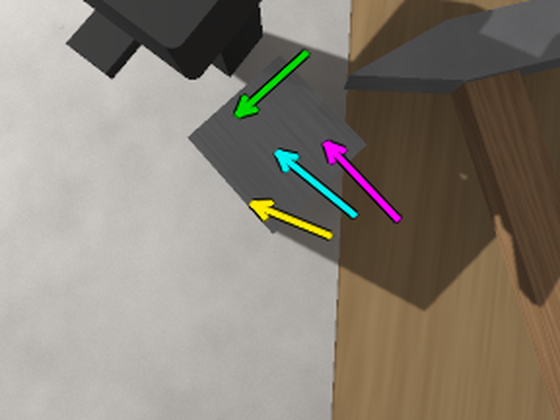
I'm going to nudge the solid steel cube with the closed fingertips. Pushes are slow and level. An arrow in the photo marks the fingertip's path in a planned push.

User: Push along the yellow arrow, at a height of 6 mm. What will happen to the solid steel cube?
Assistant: It slides, and turns clockwise by about 30° (seen from above).
